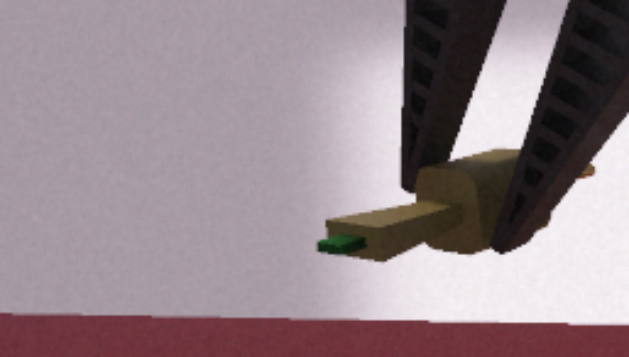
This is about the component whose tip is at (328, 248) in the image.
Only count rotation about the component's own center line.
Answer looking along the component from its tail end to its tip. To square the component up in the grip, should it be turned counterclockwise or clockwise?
Counterclockwise
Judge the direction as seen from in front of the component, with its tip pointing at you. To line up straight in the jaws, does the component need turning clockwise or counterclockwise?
Clockwise
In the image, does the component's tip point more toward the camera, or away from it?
Toward
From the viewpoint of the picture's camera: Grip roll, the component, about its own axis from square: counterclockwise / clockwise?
Counterclockwise
